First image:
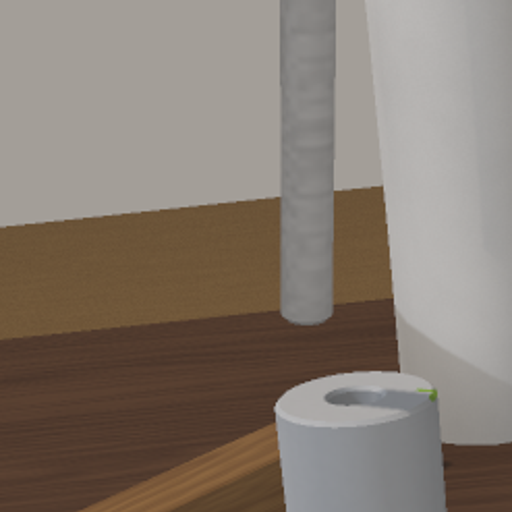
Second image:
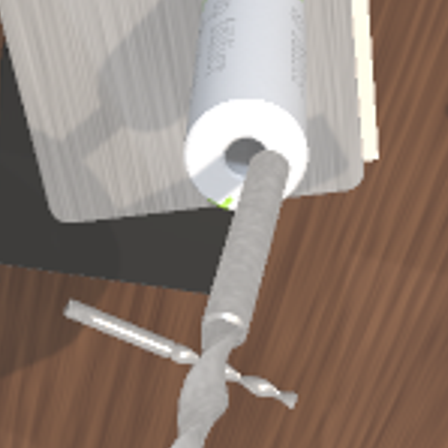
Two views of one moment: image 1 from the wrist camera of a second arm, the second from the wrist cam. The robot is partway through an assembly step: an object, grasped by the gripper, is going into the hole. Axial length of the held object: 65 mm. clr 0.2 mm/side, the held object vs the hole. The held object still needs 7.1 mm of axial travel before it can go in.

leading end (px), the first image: (306, 317)
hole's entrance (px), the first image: (355, 395)
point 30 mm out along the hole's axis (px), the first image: (322, 52)
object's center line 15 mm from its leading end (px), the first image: (307, 153)
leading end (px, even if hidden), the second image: (270, 165)
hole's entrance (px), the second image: (245, 158)
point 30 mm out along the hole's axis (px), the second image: (237, 305)
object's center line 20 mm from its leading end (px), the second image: (239, 274)
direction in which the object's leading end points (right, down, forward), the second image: [0.23, -0.72, 0.66]
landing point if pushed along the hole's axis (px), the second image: (270, 135)
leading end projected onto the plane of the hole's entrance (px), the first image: (314, 392)

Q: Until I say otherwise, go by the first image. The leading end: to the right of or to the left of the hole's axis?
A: left

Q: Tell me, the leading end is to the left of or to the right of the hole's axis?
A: left

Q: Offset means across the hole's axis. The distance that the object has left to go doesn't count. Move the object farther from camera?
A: No

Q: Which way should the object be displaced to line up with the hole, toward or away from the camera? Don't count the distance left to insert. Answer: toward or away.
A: toward

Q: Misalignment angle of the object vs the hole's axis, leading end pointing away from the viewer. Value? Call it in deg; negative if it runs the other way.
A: 7

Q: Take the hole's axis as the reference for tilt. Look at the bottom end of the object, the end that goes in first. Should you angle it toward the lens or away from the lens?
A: toward

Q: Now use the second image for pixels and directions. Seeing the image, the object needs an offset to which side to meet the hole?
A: The left

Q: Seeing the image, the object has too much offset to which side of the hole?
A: The right
